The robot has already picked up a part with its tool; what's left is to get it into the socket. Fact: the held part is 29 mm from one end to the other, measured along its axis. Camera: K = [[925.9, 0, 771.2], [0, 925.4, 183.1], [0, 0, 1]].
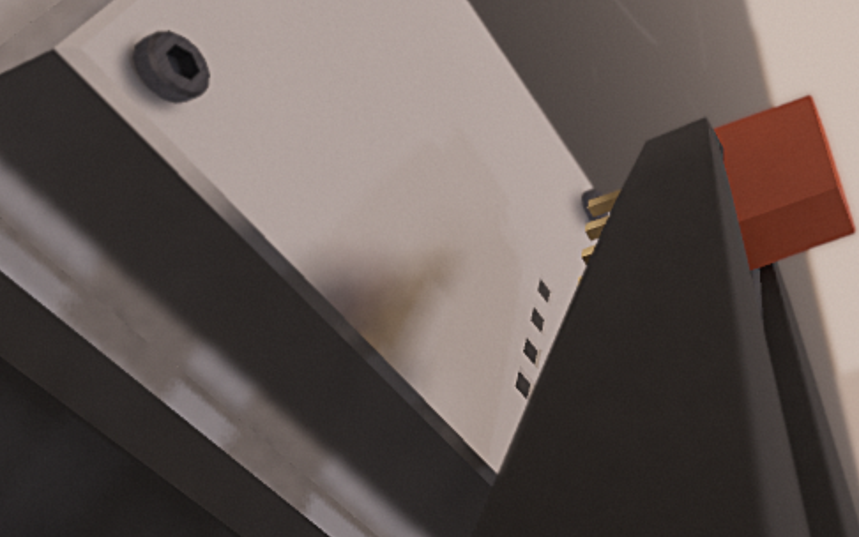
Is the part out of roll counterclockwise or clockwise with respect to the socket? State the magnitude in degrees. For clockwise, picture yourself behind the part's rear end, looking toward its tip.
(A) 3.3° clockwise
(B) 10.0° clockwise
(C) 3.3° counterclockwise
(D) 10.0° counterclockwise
A
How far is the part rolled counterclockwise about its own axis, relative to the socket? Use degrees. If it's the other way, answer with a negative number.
-3.3
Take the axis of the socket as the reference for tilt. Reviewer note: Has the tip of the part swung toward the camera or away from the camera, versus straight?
The tip has swung 5.6° toward the camera.
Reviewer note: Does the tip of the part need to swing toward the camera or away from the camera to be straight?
The tip needs to swing 5.6° away from the camera.
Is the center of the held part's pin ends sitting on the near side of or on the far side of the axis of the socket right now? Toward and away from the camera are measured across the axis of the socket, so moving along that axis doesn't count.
near side
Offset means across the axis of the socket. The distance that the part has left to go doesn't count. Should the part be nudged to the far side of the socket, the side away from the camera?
Yes
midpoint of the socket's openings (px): [536, 334]
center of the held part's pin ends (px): [586, 245]
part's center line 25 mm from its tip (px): [795, 171]
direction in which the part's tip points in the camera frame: [-0.94, 0.33, 0.09]
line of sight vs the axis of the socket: 62.6°
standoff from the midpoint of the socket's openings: 10 mm
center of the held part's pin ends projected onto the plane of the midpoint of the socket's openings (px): [508, 274]
